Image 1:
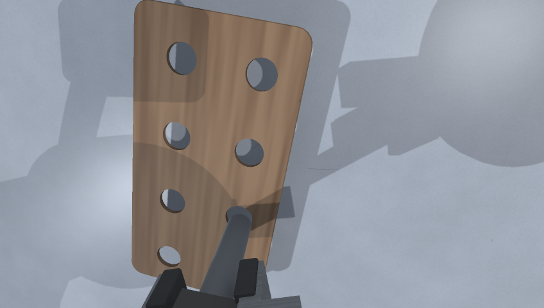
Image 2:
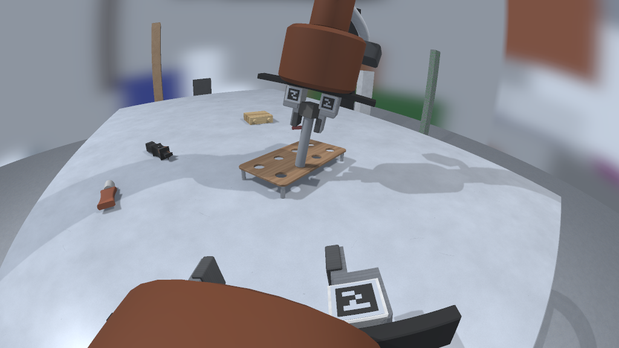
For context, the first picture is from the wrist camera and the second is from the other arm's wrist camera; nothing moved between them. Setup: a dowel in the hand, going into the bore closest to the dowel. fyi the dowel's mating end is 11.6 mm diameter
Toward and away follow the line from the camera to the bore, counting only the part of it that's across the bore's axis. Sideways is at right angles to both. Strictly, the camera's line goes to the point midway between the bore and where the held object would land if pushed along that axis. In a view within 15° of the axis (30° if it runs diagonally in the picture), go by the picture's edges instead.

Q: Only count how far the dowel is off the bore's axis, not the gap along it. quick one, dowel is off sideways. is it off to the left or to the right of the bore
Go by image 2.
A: to the left
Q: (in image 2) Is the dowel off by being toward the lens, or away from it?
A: Toward the lens, 3.1 mm.
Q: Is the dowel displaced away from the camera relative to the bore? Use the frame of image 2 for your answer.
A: No
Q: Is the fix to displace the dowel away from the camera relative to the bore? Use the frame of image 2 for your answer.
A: Yes
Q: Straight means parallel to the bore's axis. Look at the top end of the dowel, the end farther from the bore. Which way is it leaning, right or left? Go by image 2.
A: Right
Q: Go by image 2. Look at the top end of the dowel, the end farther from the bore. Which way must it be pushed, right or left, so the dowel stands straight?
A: Left
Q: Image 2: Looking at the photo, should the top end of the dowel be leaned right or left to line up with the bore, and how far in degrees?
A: Left, 8.4°
